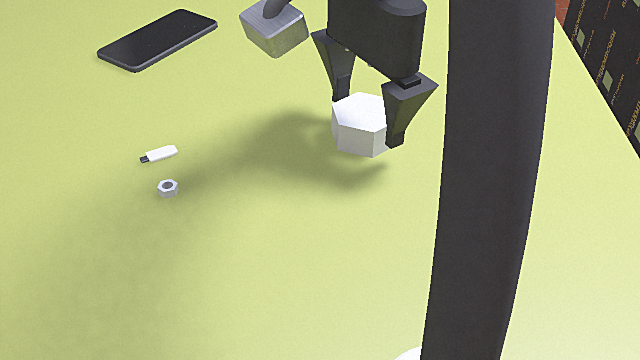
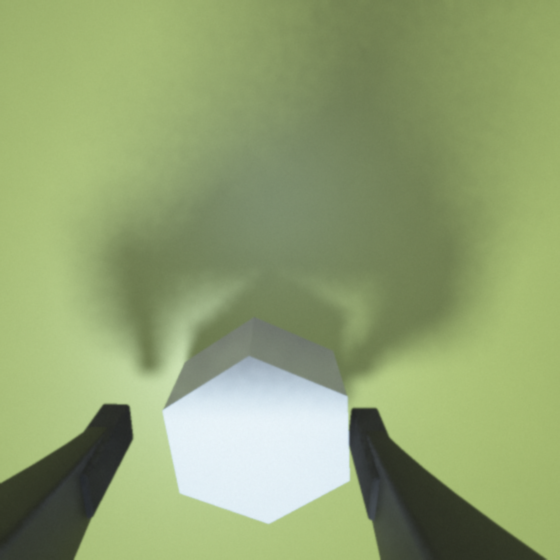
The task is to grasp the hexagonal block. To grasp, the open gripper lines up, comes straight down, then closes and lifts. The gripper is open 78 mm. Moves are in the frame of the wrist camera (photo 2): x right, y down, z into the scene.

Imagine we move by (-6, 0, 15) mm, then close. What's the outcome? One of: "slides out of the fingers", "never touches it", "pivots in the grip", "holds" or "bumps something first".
bumps something first

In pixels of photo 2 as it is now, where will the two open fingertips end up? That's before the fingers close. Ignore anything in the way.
(131, 408) and (326, 411)
